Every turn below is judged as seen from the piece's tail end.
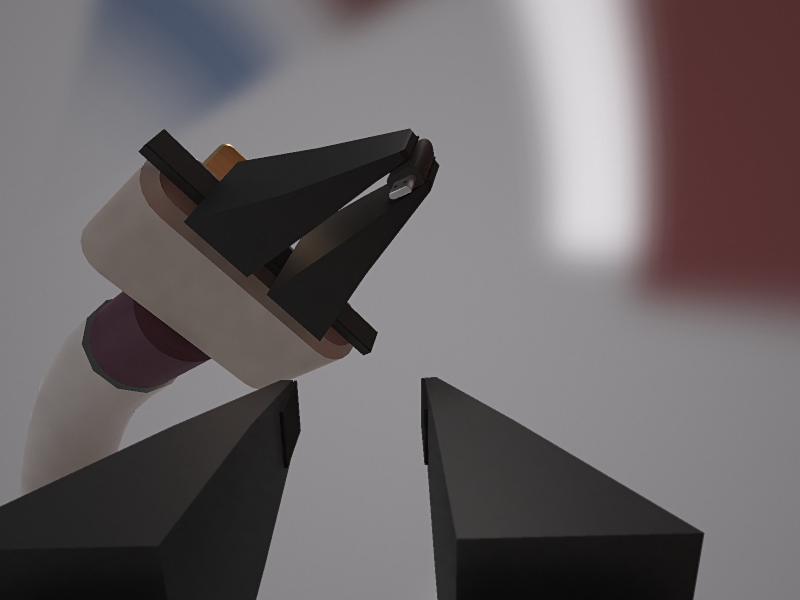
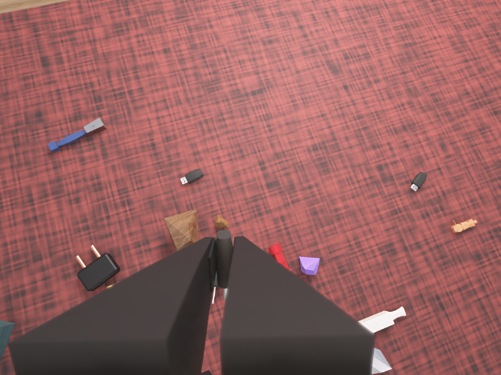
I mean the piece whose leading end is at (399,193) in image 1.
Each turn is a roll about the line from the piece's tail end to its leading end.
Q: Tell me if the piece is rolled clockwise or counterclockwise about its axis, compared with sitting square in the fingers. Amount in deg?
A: 7° counterclockwise
